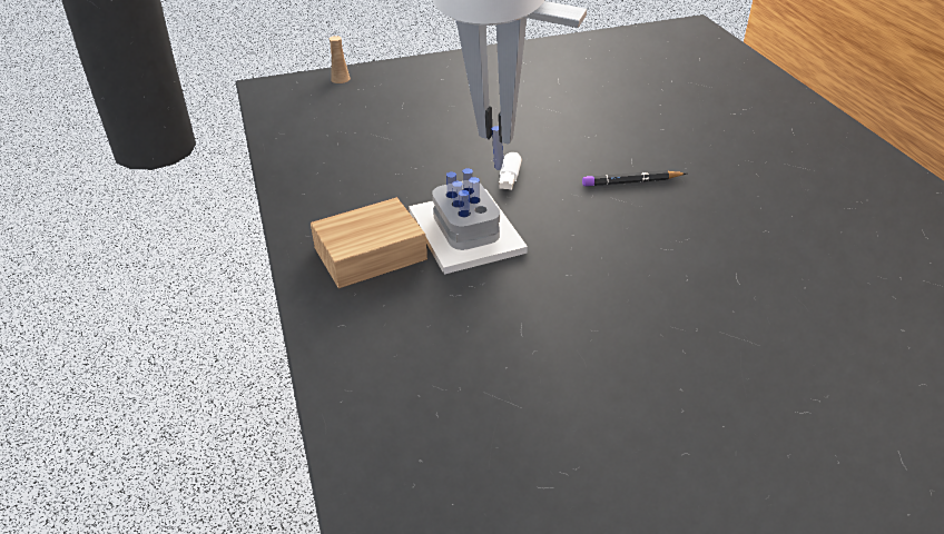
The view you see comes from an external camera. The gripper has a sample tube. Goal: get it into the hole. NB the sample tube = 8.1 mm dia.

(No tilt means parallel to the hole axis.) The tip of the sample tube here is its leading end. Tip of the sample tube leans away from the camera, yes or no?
No
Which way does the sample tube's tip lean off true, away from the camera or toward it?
Toward
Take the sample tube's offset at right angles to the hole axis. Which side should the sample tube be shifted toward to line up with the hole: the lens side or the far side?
the lens side
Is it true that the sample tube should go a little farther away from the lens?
No
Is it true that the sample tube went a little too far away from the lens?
Yes
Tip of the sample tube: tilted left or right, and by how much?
Right by 4°
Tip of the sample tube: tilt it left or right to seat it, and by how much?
Left by 4°
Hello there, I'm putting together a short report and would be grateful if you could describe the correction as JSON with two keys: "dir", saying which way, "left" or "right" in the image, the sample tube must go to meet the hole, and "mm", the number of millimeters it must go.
{"dir": "left", "mm": 15}
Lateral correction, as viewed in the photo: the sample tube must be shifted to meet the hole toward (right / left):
Left
